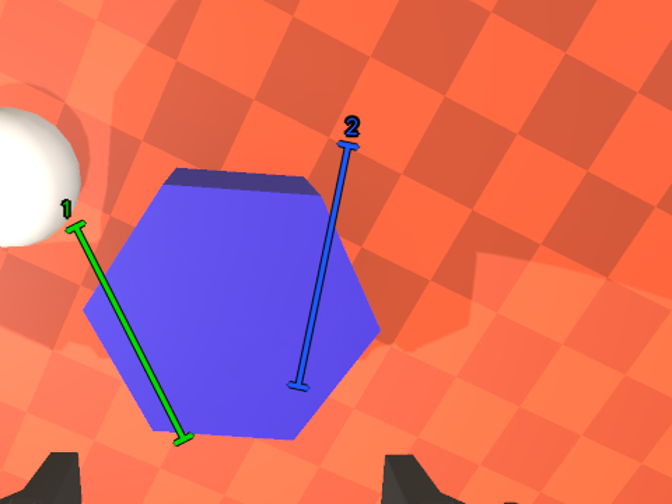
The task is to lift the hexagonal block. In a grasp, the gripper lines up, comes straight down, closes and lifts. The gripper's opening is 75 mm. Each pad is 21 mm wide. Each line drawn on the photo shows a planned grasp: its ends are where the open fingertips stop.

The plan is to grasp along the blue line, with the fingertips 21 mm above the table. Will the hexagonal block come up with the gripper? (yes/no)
no
